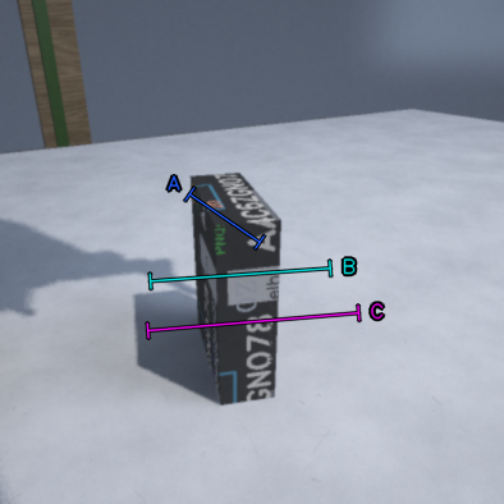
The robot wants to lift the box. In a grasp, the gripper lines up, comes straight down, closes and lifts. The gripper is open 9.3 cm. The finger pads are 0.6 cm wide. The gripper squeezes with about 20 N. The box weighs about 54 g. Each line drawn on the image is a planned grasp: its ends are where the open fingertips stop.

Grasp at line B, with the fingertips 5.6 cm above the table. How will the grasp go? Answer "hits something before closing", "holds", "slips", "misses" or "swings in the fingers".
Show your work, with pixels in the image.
Open fingertips: [150, 281] and [330, 268]
Way in: clear.
The fingers overlap it by 4.0 cm from their tips.
Width at the pads: 2.9 cm
Once gripped, the pads press on it head-on.
Weight: about 54 g
Center of mass: [230, 282], 0.8 cm horizontally from the middle of where it's gripped
The pads can hold that.
Answer: holds
